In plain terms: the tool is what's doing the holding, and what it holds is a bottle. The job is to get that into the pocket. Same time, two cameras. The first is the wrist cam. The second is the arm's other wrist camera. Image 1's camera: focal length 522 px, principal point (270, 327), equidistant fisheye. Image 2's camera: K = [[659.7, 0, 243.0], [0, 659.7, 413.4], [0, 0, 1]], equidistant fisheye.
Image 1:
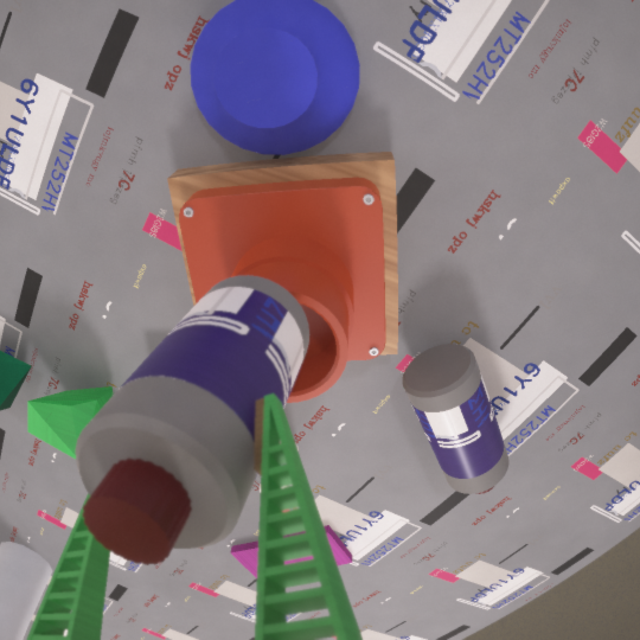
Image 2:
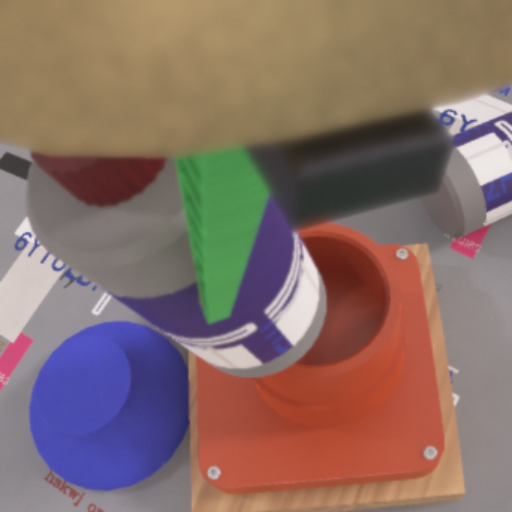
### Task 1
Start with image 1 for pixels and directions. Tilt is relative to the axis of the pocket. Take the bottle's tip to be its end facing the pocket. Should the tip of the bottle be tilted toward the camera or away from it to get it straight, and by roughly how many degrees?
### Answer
Toward the camera, 4.0°
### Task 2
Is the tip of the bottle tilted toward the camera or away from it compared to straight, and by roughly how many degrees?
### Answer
Away from the camera, 4.0°
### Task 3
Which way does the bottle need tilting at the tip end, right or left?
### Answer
Left
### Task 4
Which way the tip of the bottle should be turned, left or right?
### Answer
It should be turned to the left.
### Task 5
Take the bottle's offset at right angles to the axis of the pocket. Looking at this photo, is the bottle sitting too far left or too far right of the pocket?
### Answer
It's sitting too far left.
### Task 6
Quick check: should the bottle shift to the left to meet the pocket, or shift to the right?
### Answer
It should shift to the right.
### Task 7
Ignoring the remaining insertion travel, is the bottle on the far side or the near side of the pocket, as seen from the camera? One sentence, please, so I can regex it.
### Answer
It is on the near side.
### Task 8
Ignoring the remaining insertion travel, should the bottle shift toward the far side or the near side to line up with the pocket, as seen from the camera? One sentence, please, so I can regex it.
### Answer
It should shift toward the far side.
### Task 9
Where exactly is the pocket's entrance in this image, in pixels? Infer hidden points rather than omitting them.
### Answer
(279, 350)
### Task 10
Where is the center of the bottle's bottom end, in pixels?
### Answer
(253, 327)
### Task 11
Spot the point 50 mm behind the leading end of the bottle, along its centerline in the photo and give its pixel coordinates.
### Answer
(201, 410)
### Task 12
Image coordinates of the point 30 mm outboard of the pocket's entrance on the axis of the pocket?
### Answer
(268, 403)
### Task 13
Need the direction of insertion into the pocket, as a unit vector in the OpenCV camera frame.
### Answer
[0.14, -0.53, 0.84]
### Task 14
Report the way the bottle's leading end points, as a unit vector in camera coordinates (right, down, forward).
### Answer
[0.24, -0.43, 0.87]
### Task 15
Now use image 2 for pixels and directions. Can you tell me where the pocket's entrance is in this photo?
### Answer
(313, 295)
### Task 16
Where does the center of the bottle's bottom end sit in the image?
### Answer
(257, 309)
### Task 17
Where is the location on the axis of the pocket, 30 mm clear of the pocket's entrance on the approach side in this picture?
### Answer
(300, 242)
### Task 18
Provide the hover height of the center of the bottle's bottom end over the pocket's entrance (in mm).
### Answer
8.3 mm
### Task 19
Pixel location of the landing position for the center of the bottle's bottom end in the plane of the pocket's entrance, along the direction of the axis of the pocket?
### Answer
(262, 321)
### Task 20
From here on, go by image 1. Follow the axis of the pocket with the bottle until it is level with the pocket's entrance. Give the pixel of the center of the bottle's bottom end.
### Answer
(257, 315)
